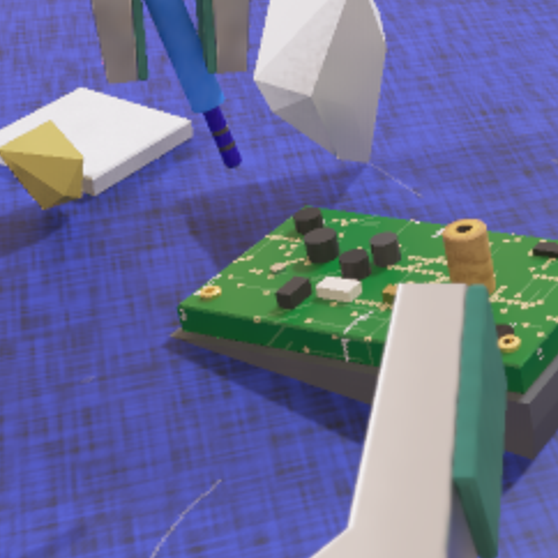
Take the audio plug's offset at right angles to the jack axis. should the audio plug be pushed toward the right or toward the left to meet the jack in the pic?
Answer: toward the right
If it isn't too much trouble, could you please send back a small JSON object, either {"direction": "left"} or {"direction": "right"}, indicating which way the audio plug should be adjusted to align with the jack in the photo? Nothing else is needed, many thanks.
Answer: {"direction": "right"}
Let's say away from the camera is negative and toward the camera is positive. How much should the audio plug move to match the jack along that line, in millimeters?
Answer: -3.7 mm
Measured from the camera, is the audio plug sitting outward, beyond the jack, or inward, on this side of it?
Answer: Inward
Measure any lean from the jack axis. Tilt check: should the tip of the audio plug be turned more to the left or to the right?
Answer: left
